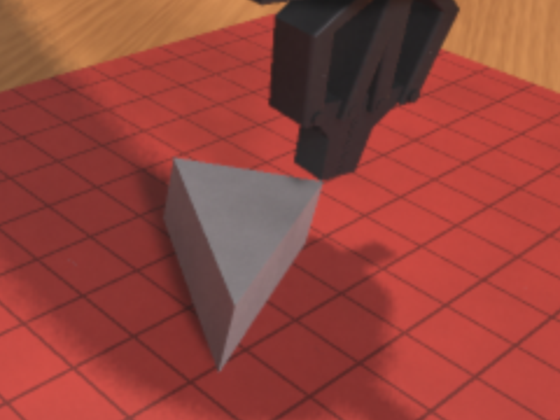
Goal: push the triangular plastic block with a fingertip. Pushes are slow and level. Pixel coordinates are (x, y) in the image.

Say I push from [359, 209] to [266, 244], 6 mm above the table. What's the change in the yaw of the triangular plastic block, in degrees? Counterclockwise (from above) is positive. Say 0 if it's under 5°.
0
